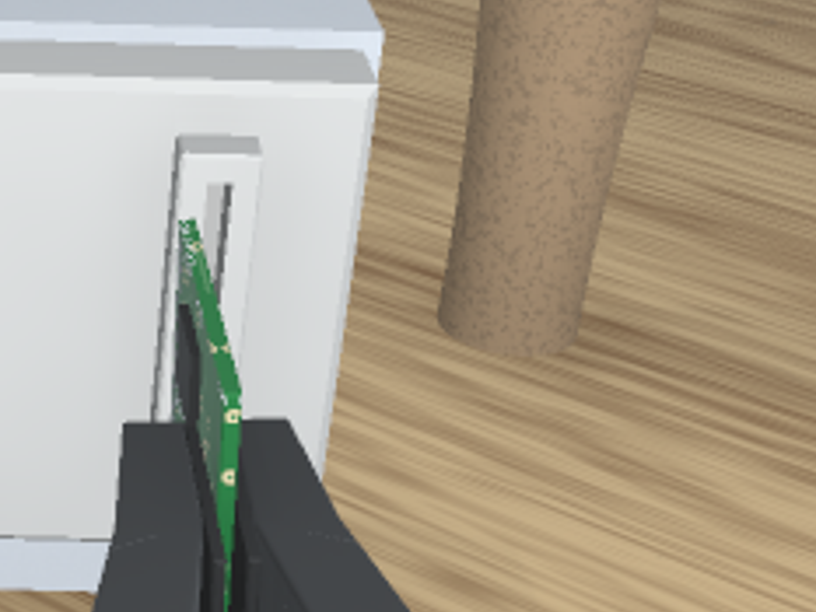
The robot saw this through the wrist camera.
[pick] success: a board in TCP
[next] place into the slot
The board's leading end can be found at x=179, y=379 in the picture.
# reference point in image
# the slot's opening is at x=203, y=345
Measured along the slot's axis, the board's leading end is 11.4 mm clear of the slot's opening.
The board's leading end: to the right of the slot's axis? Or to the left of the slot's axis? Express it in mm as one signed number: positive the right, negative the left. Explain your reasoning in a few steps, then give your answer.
Leading end at x=179, y=379, slot at x=203, y=345
Gap along the axis ≈ 11.4 mm
Pushed straight in, it lands at x=171, y=329
Its miss has a component of 28.7 px to the left
Scale that way ≈ 9.44 px/mm
Offset = 28.7 / 9.44 = 3.0 mm
Answer: -3.0
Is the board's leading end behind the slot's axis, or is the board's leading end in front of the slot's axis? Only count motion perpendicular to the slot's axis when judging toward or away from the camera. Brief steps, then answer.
Leading end at x=179, y=379, slot at x=203, y=345
Gap along the axis ≈ 11.4 mm
Pushed straight in, it lands at x=171, y=329
Its miss has a component of 21.6 px toward the viewer
Scale that way ≈ 8.33 px/mm
Offset = 21.6 / 8.33 = 2.6 mm
Answer: in front
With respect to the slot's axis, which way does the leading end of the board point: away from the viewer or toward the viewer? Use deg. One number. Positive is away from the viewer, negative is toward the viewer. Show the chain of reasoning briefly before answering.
Leading end at x=179, y=379
10 mm back along its center line: x=191, y=430
If it were straight, that would be at x=187, y=426
The difference has a component of 4.6 px away from the viewer
At about 8.88 px/mm, that's 4.6 / 8.88 = 0.5 mm
Its rear end leans asin(0.5 / 10) = 3° that way, so its leading end points toward the viewer
Answer: -3
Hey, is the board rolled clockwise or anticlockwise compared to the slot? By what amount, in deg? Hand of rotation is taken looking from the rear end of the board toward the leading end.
anticlockwise, 3°
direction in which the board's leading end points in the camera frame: [-0.01, -0.56, 0.83]
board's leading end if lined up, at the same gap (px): x=213, y=395
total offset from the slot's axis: 4.0 mm
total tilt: 3°
